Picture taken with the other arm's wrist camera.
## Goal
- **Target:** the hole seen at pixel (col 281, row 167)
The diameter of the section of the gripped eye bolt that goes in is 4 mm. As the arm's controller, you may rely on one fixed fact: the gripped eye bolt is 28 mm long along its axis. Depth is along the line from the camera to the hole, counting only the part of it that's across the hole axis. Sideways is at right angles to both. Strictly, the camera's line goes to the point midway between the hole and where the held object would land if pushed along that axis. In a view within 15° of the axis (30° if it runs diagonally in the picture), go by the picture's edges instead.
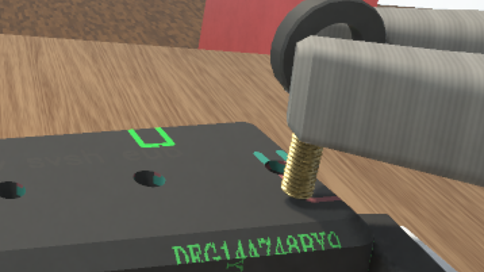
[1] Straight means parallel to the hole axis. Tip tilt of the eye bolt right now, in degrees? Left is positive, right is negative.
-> +4°

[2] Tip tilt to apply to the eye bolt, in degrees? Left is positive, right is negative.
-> -4°

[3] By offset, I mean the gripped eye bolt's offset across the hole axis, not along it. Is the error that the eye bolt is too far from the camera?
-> No

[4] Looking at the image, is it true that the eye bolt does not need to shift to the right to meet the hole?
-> Yes

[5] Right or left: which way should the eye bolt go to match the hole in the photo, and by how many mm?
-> Left, 2.3 mm

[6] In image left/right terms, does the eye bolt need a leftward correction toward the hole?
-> Yes
